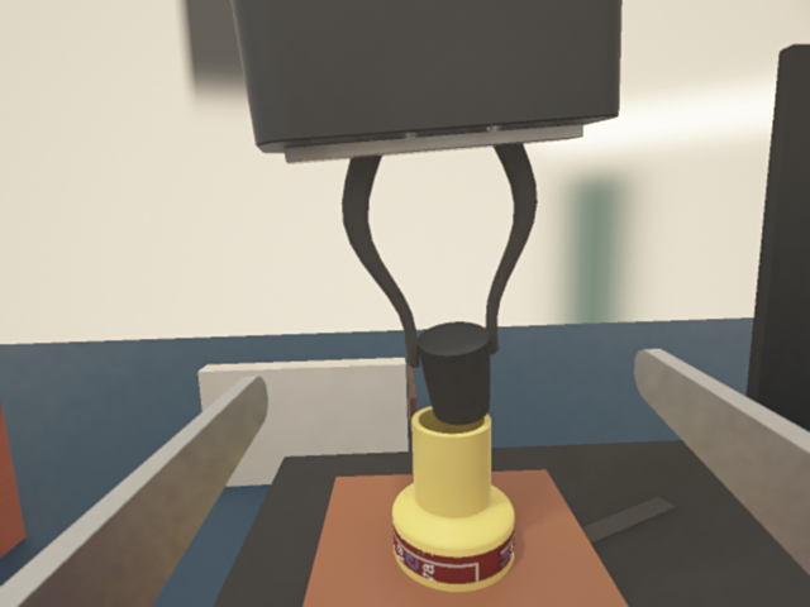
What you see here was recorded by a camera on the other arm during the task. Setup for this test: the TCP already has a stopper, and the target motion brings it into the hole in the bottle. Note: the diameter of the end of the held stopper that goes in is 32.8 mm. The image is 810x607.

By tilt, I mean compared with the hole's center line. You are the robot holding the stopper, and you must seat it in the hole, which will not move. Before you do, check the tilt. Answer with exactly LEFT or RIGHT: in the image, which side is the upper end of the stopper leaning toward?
LEFT
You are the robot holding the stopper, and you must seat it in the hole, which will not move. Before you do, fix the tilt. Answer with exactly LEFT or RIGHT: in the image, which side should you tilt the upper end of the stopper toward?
RIGHT
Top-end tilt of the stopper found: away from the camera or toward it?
The top end is tilted 14° toward the camera.
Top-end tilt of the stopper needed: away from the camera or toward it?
The top end needs tilting 14° away from the camera.
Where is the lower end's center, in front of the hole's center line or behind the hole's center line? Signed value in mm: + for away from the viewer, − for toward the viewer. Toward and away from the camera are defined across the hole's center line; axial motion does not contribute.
4
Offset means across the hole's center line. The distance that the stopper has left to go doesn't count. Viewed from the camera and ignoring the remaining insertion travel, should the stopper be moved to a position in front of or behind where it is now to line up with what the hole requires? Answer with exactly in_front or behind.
in_front
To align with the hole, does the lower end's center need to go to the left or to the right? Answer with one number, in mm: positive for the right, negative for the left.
-5
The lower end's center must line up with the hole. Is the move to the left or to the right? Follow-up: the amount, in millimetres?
Left, 5 mm
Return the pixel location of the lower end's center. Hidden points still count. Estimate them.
(460, 407)
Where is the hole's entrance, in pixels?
(451, 419)
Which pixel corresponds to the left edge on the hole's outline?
(418, 418)
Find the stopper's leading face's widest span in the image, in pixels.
57 px
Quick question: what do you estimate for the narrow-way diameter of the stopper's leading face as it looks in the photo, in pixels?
34 px
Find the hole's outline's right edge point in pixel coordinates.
(484, 419)
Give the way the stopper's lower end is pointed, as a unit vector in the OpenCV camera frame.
[0.14, 0.91, 0.38]
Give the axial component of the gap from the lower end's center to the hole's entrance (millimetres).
5 mm
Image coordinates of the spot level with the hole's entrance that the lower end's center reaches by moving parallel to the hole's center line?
(461, 415)
